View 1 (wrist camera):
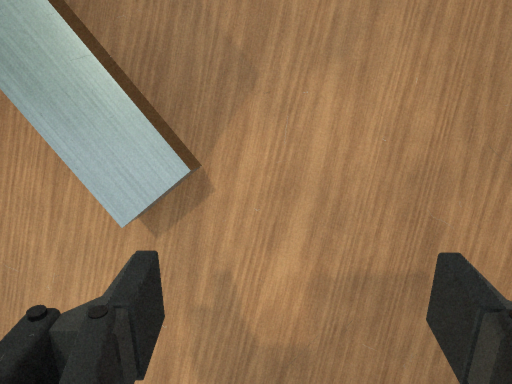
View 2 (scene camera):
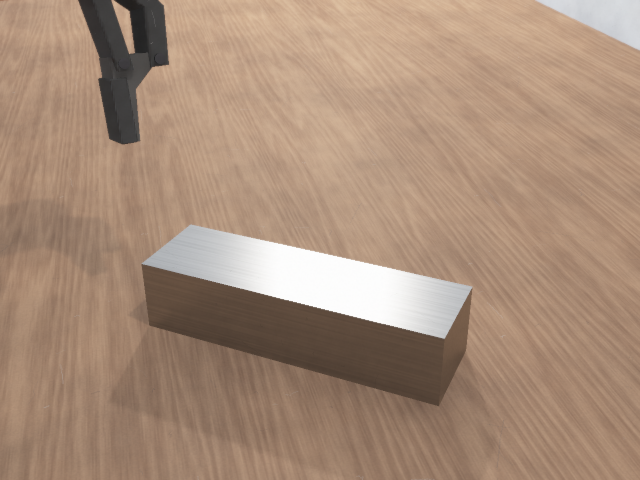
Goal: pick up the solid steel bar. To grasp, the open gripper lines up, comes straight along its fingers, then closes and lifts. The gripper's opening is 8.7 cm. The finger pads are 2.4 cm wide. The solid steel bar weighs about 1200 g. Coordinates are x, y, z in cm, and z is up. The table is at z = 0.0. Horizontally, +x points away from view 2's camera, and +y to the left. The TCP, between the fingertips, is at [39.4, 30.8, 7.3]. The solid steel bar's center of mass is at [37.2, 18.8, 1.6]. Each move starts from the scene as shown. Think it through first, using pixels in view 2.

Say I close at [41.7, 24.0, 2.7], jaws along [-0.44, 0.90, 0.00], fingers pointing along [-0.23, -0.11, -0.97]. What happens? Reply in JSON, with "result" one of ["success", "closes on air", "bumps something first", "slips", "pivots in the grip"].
Open fingertips: [98, 253] and [279, 213]
Their height above the table: 2.7 cm
Way in: clear.
The fingers overlap it by 0.4 cm from their tips.
They meet a corner or a slope.
That's too steep for friction to hold.
Answer: {"result": "slips"}

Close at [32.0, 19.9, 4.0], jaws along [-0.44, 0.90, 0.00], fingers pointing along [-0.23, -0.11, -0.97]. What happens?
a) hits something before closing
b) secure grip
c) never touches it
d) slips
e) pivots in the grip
Open fingertips: [147, 367] and [377, 302]
Their height above the table: 4.0 cm
Way in: clear.
Between the pads: nothing. They close 0.5 cm short of it.
Answer: c

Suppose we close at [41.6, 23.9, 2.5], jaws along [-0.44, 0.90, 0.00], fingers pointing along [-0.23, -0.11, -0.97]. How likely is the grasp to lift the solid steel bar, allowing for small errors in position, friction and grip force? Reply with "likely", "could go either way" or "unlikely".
Open fingertips: [100, 257] and [280, 217]
Their height above the table: 2.5 cm
Way in: clear.
The fingers overlap it by 0.6 cm from their tips.
They meet a corner or a slope.
That's too steep for friction to hold.
Answer: unlikely

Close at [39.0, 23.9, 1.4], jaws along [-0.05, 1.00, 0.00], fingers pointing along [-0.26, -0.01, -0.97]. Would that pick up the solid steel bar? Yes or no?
Open fingertips: [88, 291] and [287, 284]
Their height above the table: 1.4 cm
Way in: a finger hits the solid steel bar at [287, 246].
Answer: No
